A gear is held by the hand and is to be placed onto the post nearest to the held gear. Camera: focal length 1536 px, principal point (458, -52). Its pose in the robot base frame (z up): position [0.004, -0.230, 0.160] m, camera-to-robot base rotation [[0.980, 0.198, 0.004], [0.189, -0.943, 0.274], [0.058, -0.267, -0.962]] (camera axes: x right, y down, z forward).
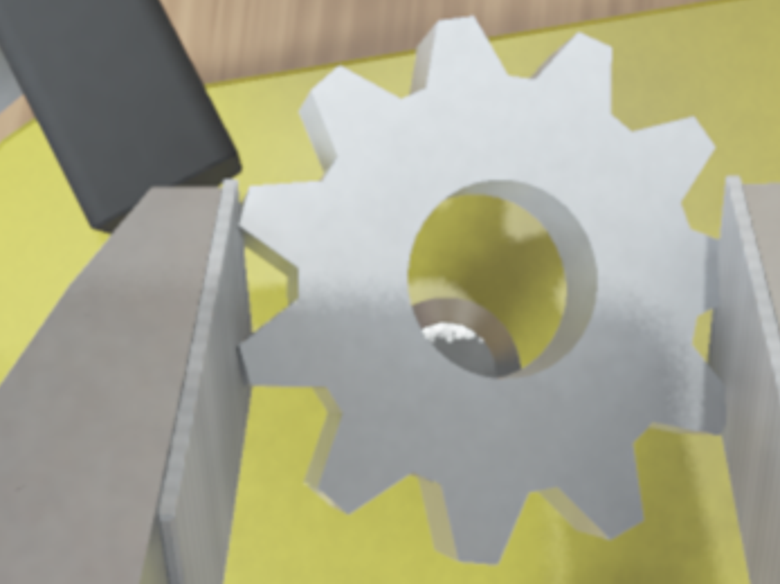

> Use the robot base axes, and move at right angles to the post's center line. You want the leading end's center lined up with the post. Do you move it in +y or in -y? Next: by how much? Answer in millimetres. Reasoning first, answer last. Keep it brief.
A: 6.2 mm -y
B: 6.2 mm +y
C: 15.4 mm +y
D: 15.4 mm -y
Move right ≈ -1.9 mm, along [0.98, 0.19, 0.00]
Move down in the image ≈ 6.0 mm, along [0.19, -0.98, 0.00]
y: -1.9 × 0.19 + 6.0 × -0.98 = -6.2 mm
Final answer: A
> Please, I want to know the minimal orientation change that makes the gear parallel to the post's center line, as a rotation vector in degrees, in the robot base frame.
[3, -8, 0]
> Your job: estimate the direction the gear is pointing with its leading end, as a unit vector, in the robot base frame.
[-0.14, -0.04, -0.99]
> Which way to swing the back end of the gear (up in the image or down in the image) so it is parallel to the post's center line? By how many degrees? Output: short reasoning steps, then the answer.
Leading end at (478, 285)
10 mm back along its center line: (512, 274)
If it were straight, that would be at (489, 276)
The difference has a component of 2.7 px up in the image
At about 16.35 px/mm, that's 2.7 / 16.35 = 0.2 mm
Its back end leans asin(0.2 / 10) = 1° that way, so its leading end points down in the image
Final answer: 1 degree down
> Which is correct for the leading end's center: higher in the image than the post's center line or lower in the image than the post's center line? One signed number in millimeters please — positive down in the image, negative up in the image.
-6.0
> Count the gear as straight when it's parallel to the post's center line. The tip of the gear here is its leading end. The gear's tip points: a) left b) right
a
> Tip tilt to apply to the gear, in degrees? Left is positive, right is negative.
-8°
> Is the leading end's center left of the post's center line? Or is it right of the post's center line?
right
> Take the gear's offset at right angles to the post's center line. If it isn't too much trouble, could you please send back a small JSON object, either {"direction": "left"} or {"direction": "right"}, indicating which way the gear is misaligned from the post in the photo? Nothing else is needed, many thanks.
{"direction": "right"}
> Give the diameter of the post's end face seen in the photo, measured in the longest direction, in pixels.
104
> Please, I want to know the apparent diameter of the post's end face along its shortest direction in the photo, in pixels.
99
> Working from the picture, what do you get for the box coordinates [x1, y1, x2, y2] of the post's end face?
[396, 324, 496, 428]
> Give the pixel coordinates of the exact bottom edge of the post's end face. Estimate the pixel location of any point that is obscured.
(446, 428)
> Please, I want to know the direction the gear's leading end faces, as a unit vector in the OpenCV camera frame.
[-0.20, 0.28, 0.94]
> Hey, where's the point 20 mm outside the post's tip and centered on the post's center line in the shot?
(464, 376)
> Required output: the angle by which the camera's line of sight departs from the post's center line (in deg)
3
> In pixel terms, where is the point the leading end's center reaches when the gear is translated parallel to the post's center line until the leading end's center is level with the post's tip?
(472, 290)
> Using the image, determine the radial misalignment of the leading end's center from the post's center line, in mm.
6.2
